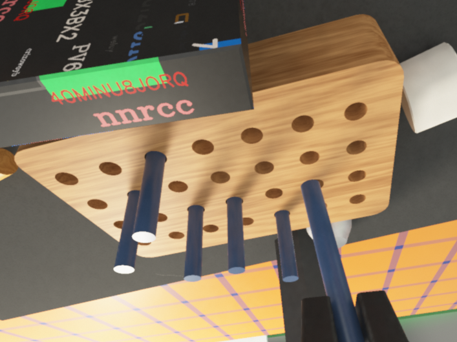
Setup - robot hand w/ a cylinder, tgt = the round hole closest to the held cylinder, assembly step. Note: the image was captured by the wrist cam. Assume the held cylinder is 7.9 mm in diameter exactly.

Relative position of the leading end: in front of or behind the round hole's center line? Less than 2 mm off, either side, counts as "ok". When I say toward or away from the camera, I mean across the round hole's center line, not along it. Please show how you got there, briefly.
Leading end at (310, 185), round hole at (309, 157)
Gap along the axis ≈ 18.8 mm
Pushed straight in, it lands at (303, 151)
Its miss has a component of 7.5 px toward the viewer
Scale that way ≈ 1.49 px/mm
Offset = 7.5 / 1.49 = 5.0 mm
Answer: in front
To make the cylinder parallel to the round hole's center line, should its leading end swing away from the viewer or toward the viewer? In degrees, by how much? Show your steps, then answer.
Leading end at (310, 185)
50 mm back along its center line: (342, 309)
If it were straight, that would be at (335, 309)
The difference has a component of 0.6 px away from the viewer
At about 0.88 px/mm, that's 0.6 / 0.88 = 0.7 mm
Its tail end leans asin(0.7 / 50) = 1° that way, so its leading end points toward the viewer
Answer: 1° away
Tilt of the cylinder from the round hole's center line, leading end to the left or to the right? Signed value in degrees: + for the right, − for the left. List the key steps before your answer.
Leading end at (310, 185)
50 mm back along its center line: (342, 309)
If it were straight, that would be at (335, 309)
The difference has a component of 7.2 px to the right
At about 3.17 px/mm, that's 7.2 / 3.17 = 2.3 mm
Its tail end leans asin(2.3 / 50) = 3° that way, so its leading end points to the left
Answer: -3
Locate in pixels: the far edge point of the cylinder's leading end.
(311, 190)
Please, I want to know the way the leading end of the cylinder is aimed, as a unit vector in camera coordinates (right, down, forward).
[-0.14, -0.80, 0.58]
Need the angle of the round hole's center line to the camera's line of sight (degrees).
49
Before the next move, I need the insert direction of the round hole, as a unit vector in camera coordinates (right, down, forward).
[-0.09, -0.81, 0.58]
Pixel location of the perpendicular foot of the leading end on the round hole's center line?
(316, 191)
